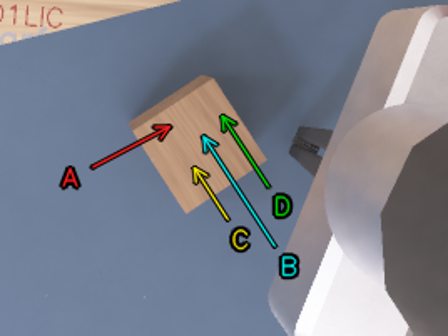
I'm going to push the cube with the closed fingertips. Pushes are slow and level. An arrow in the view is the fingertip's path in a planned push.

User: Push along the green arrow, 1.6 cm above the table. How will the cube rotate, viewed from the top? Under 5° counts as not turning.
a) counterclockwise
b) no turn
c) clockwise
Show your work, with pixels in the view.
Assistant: The push goes from (268, 186) to (222, 116).
In the view, it goes mostly up.
The center of mass is at (194, 140).
The push's line passes right of the center of mass.
Pushing up, right of the center of mass, turns it counterclockwise.
Answer: a
